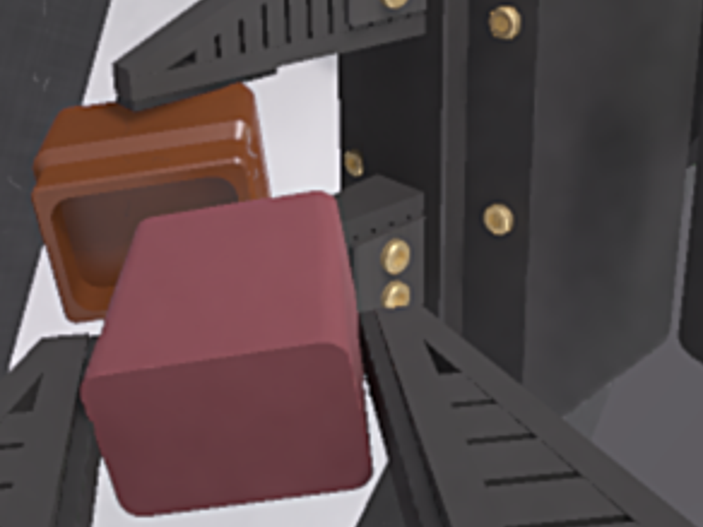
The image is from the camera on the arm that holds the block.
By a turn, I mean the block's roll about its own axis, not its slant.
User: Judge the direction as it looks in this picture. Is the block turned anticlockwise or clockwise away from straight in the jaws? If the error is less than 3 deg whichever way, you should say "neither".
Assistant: Anticlockwise
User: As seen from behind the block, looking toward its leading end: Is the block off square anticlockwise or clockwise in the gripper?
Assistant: Anticlockwise
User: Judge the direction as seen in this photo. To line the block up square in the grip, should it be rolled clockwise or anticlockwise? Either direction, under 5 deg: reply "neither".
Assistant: Clockwise
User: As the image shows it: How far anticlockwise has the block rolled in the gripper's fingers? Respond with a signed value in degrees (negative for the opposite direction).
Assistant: 9
